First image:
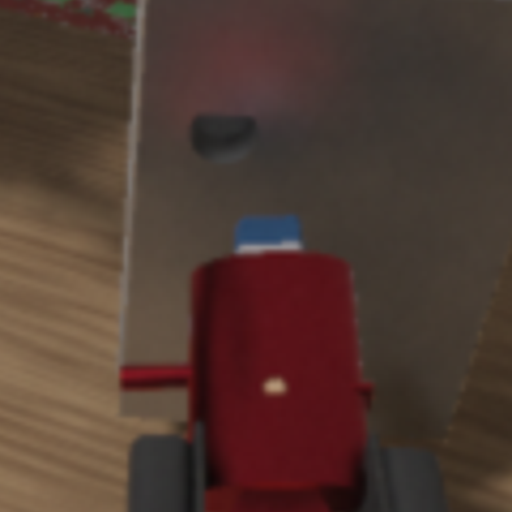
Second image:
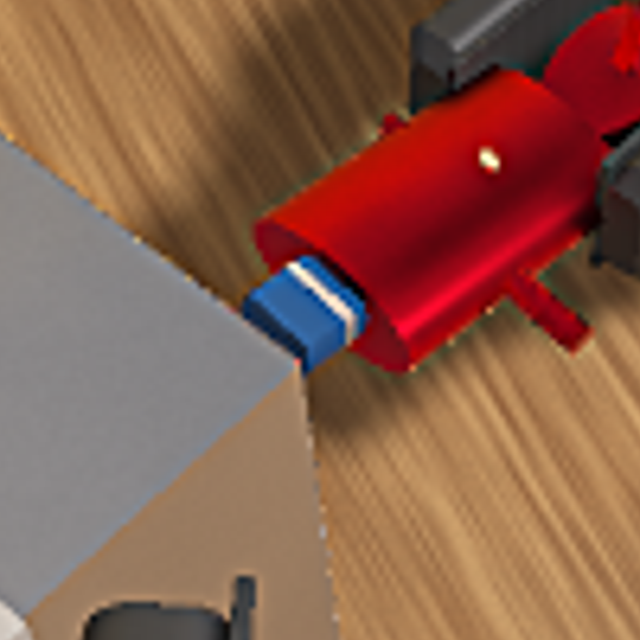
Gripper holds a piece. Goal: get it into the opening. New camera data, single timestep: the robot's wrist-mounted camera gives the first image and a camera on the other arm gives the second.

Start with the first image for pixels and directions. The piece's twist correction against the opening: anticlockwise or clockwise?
The twist correction is clockwise.

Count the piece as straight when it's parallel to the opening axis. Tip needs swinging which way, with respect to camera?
Away from the camera.

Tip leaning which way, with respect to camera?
Toward the camera.

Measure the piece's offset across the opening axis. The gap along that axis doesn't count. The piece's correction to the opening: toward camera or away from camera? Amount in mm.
Toward camera, 7.8 mm.

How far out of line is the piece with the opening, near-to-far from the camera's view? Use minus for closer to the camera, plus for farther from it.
+7.8 mm
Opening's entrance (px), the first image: (223, 133)
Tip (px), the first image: (268, 230)
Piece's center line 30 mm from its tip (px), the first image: (276, 429)
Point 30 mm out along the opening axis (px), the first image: (227, 266)
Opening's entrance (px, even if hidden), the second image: (222, 421)
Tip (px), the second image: (273, 337)
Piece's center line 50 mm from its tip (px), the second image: (624, 86)
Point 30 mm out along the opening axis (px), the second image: (466, 199)
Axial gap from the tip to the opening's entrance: 0.0116 m
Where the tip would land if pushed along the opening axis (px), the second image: (179, 422)
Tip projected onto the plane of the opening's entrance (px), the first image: (264, 182)
